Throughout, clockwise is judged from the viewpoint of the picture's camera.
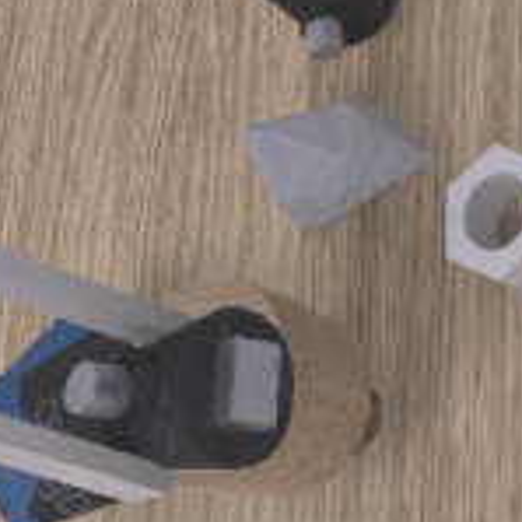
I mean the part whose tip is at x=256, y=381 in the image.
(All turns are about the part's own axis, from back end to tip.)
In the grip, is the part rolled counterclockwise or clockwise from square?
Counterclockwise
